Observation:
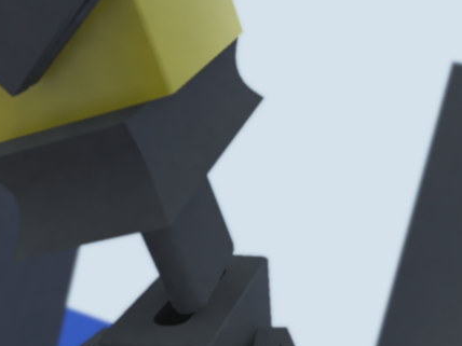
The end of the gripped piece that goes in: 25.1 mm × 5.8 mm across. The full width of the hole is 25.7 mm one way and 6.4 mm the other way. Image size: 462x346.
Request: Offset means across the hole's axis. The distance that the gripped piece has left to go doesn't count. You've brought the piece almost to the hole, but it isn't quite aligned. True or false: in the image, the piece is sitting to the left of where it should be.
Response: False
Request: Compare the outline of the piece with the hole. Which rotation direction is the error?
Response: Counterclockwise
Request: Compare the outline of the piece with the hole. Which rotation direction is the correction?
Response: Clockwise
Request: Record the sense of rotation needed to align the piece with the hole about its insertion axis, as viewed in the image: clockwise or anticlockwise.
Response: clockwise
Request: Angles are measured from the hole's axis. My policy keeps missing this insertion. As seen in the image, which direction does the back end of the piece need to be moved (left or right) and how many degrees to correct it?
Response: Right, 15.5 degrees
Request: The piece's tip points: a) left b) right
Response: b
